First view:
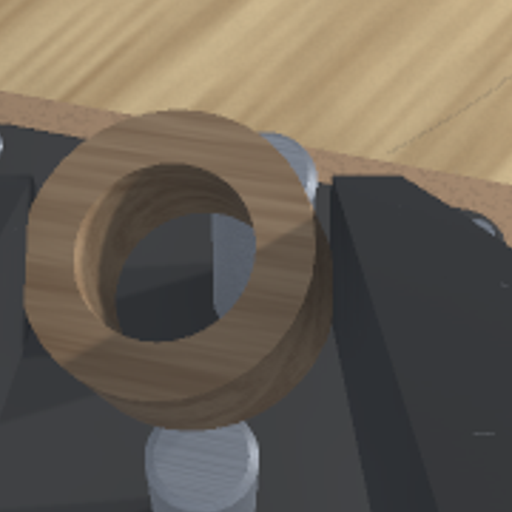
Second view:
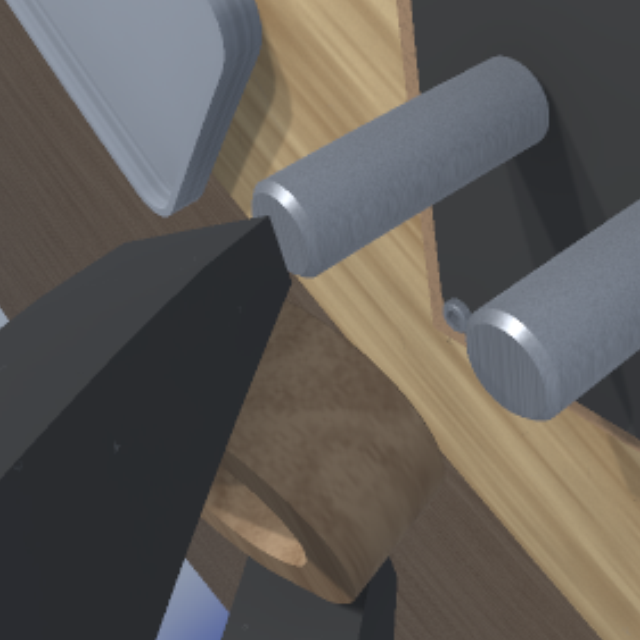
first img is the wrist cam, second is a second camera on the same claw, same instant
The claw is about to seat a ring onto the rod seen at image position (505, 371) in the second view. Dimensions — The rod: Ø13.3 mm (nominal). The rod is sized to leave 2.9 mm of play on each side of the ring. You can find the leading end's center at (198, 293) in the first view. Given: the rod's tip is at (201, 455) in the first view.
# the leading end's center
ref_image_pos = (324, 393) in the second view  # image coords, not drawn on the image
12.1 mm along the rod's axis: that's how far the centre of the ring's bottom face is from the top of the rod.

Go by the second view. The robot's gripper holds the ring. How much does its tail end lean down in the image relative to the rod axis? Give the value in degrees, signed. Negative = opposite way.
13
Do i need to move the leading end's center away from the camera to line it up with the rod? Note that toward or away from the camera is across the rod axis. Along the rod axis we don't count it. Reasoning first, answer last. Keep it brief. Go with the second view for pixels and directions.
The second view: leading end at (324, 393), rod at (505, 371)
The first view: leading end at (198, 293), rod at (201, 455)
Let g be the gap along the axis, d the offset away from the second view's camera, and s the offset downward in the second view
s ≈ -8.9 mm
In the second view it looks 16.4 mm out along the axis: 0.86 g + 0.51 d + 0.02 s = 16.4
In the first view it looks 18.0 mm out along the axis: 0.28 g + 0.79 d - 0.54 s = 18.0
Solving: g = 11.9 mm, d = 12.5 mm
Answer: No
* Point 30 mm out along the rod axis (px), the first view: (197, 367)
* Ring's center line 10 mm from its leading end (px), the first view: (176, 266)
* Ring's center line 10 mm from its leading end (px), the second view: (264, 463)
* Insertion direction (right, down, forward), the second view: [0.67, -0.53, 0.52]
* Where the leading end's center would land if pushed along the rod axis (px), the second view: (409, 335)
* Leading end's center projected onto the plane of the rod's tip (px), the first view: (199, 332)
